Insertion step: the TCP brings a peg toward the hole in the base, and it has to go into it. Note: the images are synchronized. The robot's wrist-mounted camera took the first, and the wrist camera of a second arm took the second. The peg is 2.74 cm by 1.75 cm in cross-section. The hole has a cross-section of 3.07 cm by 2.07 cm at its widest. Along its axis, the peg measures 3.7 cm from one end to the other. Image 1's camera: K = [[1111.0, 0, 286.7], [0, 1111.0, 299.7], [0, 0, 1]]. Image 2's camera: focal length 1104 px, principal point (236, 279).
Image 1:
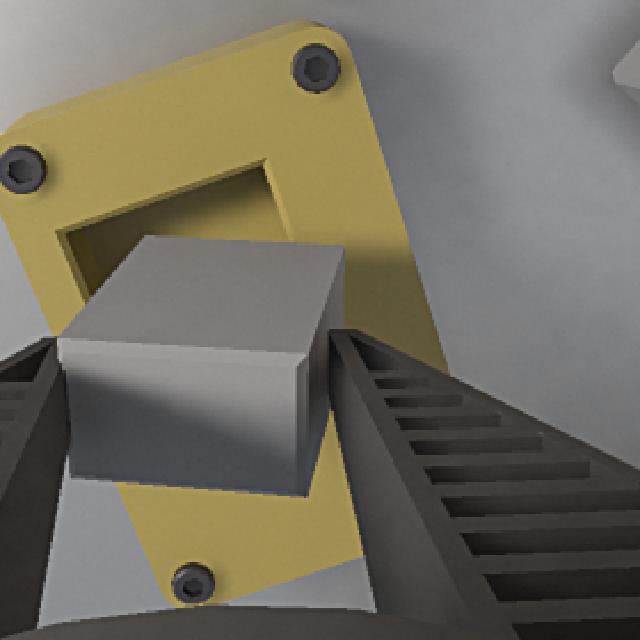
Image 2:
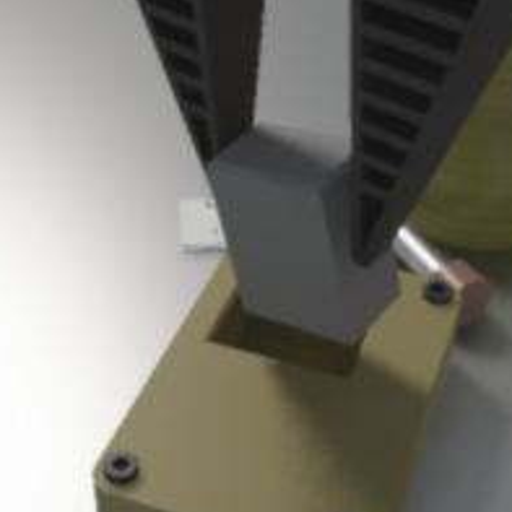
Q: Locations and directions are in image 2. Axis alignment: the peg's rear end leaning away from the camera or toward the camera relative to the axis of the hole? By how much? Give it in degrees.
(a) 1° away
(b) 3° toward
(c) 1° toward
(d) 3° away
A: d
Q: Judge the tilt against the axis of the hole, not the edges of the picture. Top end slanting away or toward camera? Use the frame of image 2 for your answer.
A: away
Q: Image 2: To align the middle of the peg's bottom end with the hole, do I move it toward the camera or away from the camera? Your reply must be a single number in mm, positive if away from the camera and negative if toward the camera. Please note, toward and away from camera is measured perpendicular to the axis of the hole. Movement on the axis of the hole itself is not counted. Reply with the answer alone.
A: 6.0
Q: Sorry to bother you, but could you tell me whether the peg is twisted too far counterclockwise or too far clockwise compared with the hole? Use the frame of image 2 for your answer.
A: Clockwise
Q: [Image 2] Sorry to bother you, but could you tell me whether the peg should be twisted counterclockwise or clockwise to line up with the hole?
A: Counterclockwise
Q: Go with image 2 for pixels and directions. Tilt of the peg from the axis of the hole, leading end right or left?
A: Right
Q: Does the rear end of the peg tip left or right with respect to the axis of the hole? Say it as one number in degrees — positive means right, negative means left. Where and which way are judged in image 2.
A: -14
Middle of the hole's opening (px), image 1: (187, 265)
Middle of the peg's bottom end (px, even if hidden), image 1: (246, 297)
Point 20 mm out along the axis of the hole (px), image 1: (185, 306)
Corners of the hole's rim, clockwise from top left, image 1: (63, 234), (263, 165), (307, 295), (115, 360)
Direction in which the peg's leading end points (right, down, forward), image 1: [0.16, -0.37, 0.91]
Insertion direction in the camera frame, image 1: [-0.07, -0.29, 0.95]
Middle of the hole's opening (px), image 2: (293, 325)
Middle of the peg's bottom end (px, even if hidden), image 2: (322, 306)
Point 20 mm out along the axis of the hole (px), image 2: (297, 253)
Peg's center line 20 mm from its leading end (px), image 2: (304, 226)
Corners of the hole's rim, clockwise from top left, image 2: (243, 280), (374, 313), (347, 375), (209, 338)
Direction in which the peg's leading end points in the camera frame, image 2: [0.22, 0.80, 0.56]
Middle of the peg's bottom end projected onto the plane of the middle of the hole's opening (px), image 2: (319, 346)
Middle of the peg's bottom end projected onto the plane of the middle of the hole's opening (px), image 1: (243, 275)
